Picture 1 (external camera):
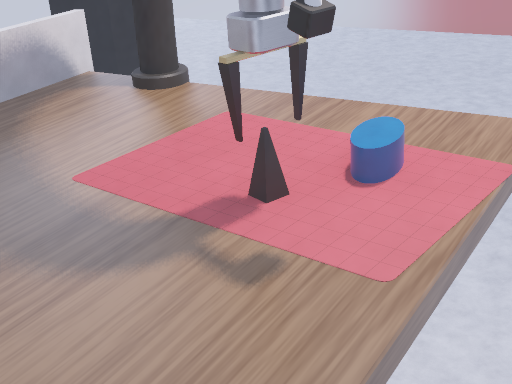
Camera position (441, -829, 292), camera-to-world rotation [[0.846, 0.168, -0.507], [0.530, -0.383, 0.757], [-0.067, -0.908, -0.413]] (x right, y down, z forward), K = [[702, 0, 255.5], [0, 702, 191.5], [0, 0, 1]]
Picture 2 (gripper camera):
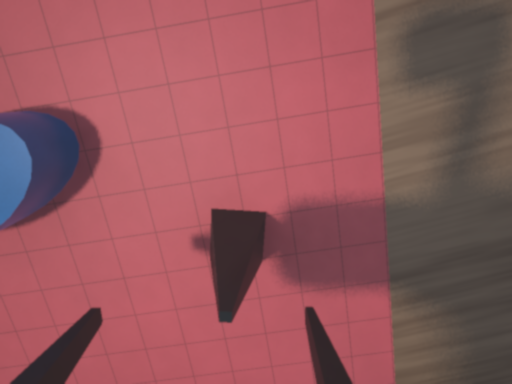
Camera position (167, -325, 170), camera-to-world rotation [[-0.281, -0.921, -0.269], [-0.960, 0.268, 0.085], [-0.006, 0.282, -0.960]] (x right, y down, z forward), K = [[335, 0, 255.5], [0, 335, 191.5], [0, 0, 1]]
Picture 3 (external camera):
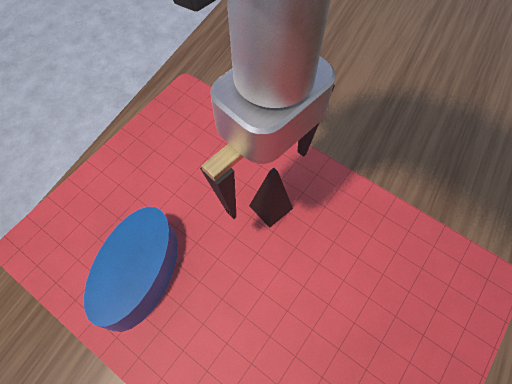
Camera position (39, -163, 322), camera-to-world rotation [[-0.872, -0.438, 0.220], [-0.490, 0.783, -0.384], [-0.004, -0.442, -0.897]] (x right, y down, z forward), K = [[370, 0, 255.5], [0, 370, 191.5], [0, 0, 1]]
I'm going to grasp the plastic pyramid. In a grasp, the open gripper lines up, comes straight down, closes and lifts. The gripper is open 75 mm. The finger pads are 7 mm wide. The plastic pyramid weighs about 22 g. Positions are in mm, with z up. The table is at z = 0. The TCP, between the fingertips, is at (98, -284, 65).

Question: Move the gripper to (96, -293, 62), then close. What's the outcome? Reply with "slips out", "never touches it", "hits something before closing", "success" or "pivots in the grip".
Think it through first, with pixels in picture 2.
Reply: Open fingertips: (127, 306) and (327, 306)
Their height above the table: 62 mm
Way in: clear.
The fingers overlap it by 8 mm from their tips.
Width at the pads: 7 mm
Once gripped, the pads press on it about 10° from head-on.
Weight: about 22 g
Center of mass: (234, 252), 1 mm horizontally from the middle of where it's gripped
The pads can hold that.
Answer: success

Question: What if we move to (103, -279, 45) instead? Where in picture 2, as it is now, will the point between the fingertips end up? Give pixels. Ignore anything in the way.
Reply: (193, 275)

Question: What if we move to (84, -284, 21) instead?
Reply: (225, 281)
